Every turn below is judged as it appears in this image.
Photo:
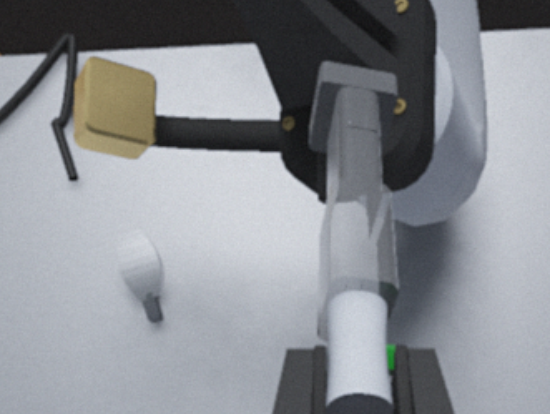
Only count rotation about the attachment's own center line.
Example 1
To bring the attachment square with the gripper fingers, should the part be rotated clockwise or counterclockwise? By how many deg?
counterclockwise, 10.8 degrees
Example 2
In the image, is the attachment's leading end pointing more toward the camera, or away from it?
away
